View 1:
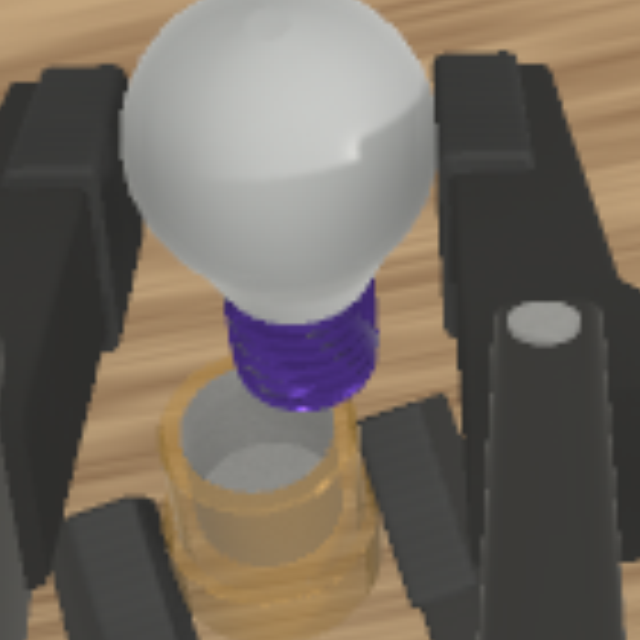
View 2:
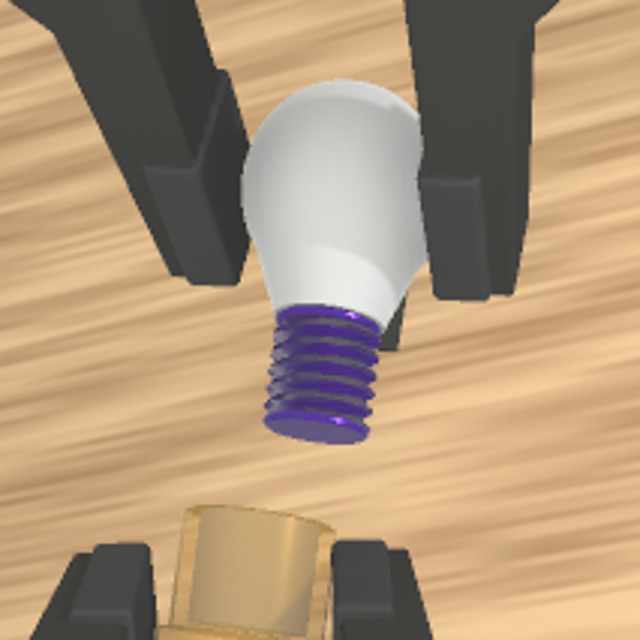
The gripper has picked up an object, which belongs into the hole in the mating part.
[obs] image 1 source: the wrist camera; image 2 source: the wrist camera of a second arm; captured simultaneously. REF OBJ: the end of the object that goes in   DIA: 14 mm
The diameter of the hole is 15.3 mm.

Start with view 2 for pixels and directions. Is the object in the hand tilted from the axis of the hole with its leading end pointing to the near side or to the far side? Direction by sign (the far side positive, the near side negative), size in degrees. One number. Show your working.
Leading end at (315, 432)
30 mm back along its center line: (345, 196)
If it were straight, that would be at (345, 196)
The difference has a component of 0.0 px to the far side
At about 3.17 px/mm, that's 0.0 / 3.17 = 0.0 mm
Its tail end leans asin(0.0 / 30) = 0° that way
Answer: 0

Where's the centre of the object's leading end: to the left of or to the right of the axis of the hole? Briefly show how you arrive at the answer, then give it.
Leading end at (315, 432), hole at (261, 520)
Gap along the axis ≈ 11.7 mm
Pushed straight in, it lands at (303, 524)
Its miss has a component of 43.0 px right
Scale that way ≈ 7.92 px/mm
Offset = 43.0 / 7.92 = 5.4 mm
Answer: right
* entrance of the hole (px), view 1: (257, 427)
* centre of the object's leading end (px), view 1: (306, 356)
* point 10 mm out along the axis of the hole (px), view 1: (247, 367)
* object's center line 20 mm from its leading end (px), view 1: (290, 218)
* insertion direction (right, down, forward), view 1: [-0.01, 0.63, 0.78]
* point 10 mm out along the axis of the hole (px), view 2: (270, 442)
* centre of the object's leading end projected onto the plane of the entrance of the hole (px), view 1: (315, 426)
